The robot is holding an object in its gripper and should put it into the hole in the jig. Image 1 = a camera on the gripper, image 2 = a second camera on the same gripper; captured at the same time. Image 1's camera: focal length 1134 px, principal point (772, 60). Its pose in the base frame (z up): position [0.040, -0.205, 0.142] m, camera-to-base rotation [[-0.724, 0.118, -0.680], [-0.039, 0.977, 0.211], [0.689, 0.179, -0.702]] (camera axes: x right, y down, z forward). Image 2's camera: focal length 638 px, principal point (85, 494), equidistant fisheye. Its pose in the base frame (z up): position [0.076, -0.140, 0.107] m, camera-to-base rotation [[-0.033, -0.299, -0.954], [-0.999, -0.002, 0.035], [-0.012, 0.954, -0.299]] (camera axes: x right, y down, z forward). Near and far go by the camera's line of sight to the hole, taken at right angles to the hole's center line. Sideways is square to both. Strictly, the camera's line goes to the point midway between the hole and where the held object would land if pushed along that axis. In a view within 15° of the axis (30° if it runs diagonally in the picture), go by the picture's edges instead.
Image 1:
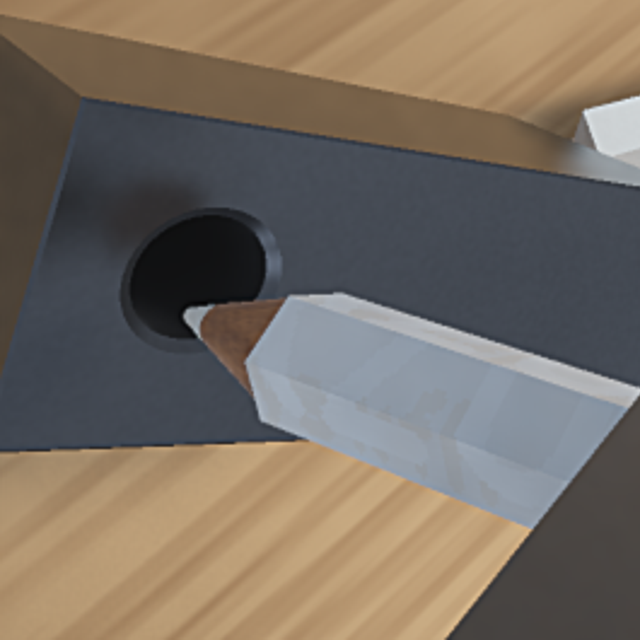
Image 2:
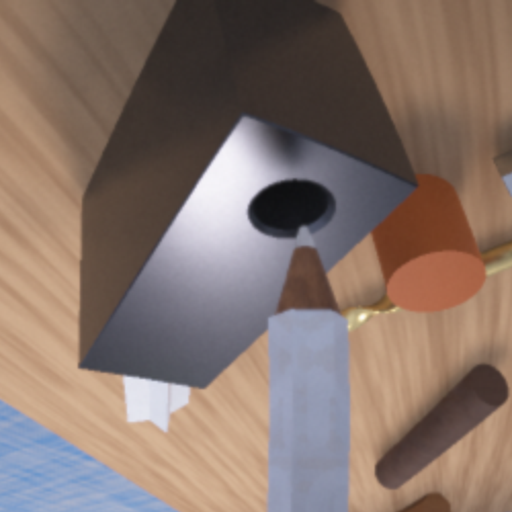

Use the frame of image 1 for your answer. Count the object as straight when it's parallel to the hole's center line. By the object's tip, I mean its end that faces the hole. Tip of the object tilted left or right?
Left
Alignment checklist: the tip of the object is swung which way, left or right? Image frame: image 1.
left
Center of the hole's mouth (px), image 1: (204, 280)
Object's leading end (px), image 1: (190, 314)
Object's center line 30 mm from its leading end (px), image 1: (494, 423)
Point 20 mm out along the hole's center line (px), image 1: (300, 369)
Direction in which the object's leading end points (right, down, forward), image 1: [-0.89, -0.14, 0.43]
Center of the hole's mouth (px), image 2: (291, 210)
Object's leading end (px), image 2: (303, 228)
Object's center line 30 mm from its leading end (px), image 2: (309, 460)
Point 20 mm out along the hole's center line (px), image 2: (316, 331)
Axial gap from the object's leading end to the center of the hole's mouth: 5.8 mm
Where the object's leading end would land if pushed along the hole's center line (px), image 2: (296, 196)
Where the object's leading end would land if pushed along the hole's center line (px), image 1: (166, 290)
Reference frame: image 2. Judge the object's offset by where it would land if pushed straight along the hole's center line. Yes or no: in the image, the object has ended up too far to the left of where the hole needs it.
No
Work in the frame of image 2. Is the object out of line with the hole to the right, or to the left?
right
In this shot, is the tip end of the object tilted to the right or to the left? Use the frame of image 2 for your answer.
It's tilted to the right.
